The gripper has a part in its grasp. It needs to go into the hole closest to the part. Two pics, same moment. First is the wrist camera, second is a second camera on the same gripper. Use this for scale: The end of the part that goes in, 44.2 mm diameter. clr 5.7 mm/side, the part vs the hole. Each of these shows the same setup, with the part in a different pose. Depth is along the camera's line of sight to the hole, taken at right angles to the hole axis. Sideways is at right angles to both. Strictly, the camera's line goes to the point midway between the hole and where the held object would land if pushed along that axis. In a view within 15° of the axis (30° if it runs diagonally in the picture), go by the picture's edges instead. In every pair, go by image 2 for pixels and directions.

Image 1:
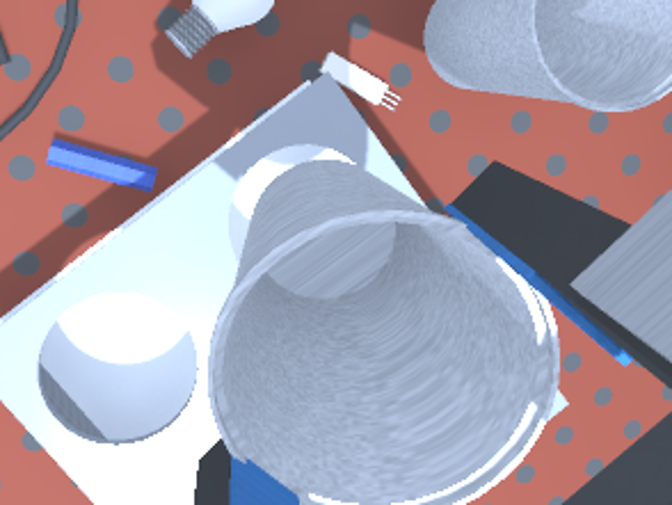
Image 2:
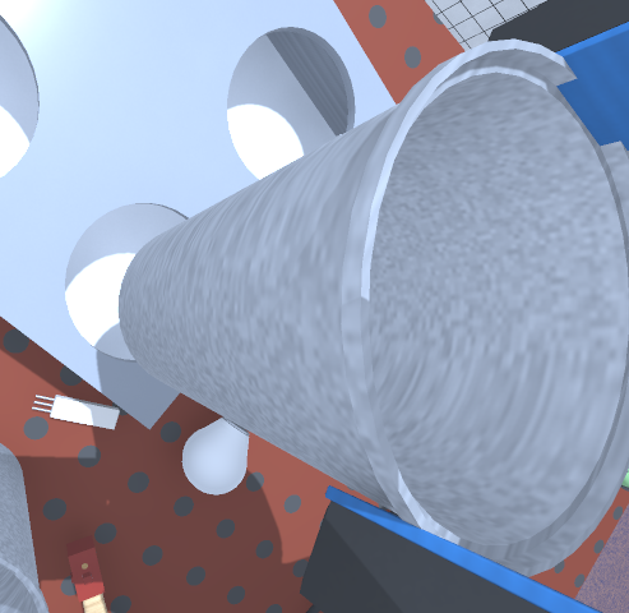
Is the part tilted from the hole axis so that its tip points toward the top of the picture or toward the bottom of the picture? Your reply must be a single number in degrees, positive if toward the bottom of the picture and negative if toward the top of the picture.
10.9
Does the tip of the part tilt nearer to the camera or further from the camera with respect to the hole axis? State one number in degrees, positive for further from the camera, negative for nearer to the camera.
-1.0
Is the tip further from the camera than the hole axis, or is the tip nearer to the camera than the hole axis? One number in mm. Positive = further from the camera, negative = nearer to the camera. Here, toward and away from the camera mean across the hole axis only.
3
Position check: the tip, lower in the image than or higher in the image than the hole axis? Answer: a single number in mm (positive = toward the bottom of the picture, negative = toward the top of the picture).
1

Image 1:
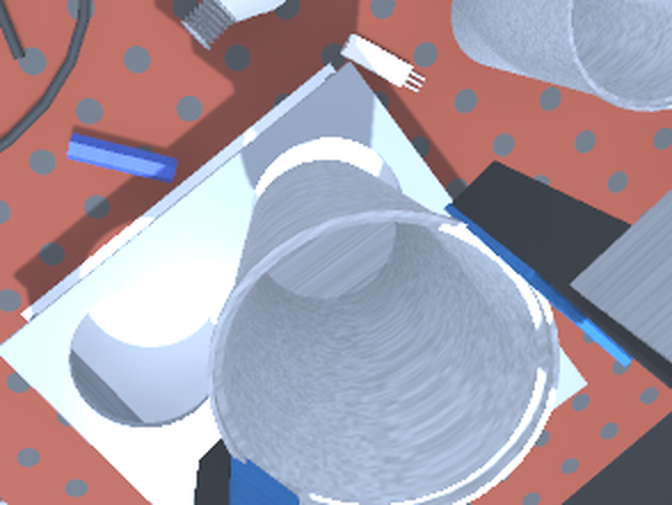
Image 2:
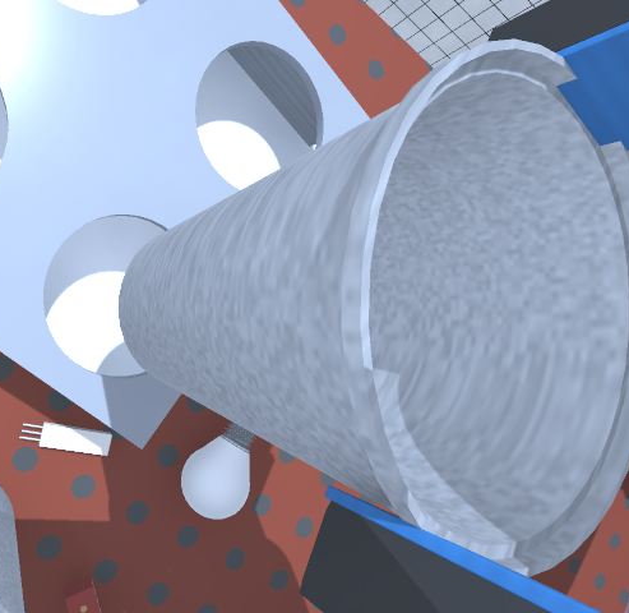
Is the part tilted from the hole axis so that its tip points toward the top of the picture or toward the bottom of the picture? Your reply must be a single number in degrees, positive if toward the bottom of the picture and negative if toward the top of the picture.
4.1
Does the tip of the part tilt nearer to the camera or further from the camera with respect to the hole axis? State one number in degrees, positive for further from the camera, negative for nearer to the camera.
-4.0
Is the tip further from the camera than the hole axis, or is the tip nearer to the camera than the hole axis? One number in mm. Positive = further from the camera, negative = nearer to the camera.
9
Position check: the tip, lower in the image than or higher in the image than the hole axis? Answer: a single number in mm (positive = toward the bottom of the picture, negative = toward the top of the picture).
0

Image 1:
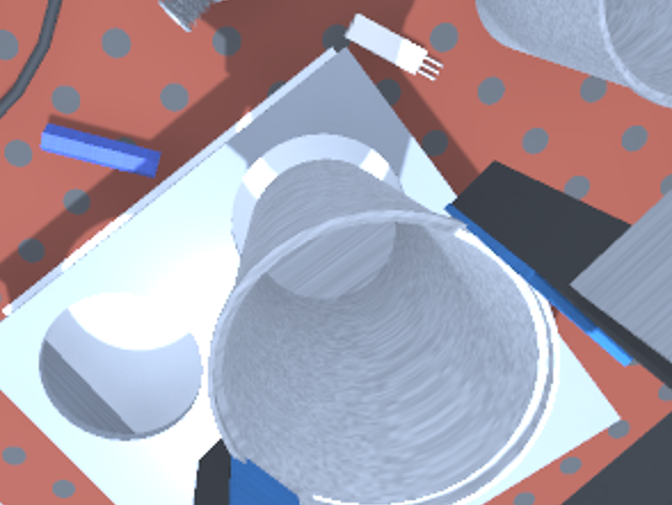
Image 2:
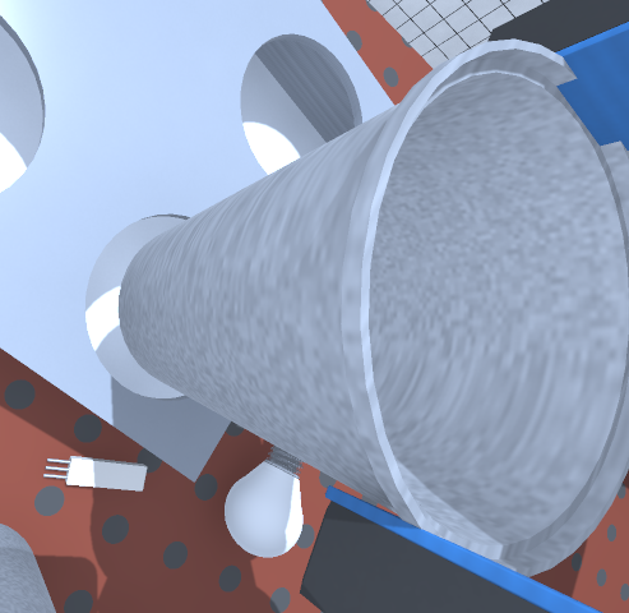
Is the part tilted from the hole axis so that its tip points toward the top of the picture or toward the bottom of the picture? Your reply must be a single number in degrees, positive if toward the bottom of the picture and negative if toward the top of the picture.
0.0
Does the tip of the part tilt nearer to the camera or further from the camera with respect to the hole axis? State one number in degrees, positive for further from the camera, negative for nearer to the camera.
0.0
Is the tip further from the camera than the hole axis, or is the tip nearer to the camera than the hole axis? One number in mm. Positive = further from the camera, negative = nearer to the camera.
0
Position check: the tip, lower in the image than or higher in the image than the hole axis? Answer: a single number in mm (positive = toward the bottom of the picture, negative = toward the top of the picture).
0

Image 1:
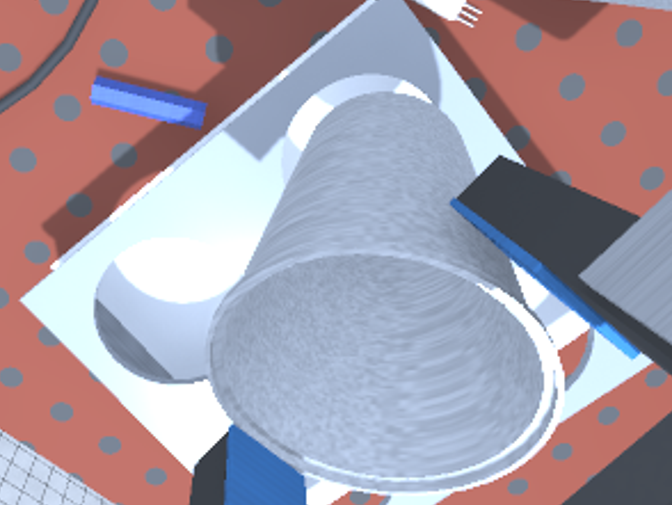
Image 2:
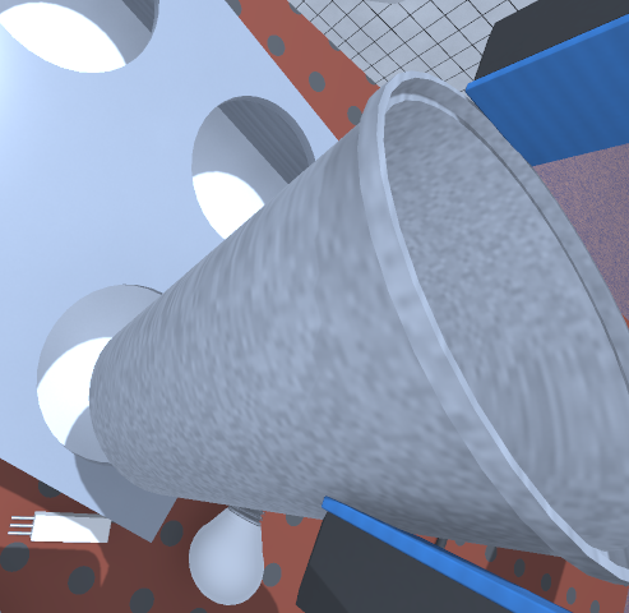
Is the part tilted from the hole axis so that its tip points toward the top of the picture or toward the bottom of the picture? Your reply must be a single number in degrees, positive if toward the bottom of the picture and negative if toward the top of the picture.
21.5
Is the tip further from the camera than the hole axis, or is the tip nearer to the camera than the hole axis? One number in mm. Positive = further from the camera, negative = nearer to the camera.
3
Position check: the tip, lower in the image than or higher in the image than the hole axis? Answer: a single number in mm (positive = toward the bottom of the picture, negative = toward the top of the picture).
3

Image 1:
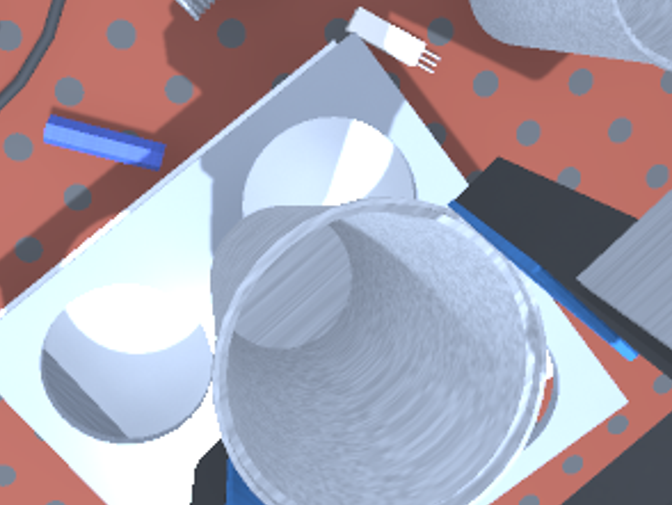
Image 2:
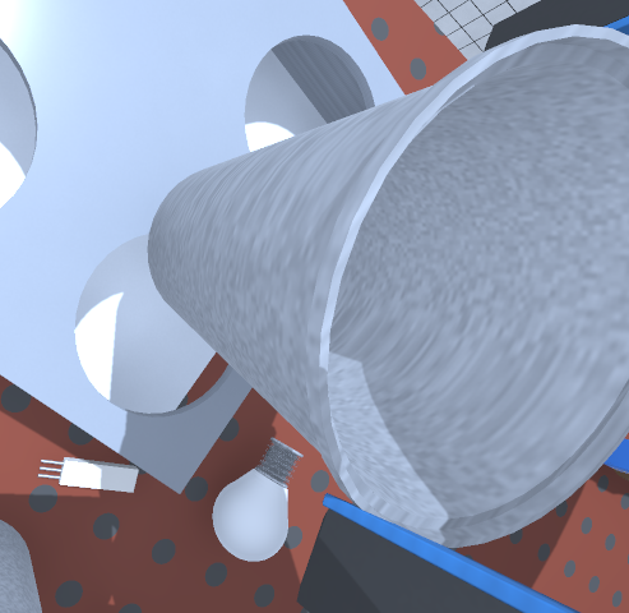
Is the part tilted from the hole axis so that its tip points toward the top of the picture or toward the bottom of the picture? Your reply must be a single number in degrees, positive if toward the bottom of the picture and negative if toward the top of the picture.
-8.3
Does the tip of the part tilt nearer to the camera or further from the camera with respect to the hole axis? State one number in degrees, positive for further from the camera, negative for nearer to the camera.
3.4
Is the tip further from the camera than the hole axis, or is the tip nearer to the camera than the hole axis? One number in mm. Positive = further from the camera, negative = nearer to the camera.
9
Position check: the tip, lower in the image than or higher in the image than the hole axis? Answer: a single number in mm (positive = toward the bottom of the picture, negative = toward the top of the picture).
-24
